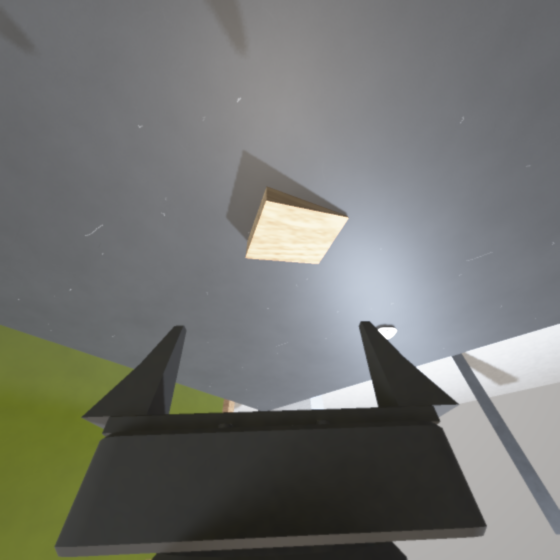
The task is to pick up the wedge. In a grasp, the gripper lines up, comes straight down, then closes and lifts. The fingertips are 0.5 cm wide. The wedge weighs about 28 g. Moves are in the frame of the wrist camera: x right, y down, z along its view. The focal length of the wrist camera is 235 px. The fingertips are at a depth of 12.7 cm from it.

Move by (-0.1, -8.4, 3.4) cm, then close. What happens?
It slips out as the fingers close.

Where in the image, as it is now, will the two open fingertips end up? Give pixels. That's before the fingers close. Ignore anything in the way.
(203, 193) and (341, 191)
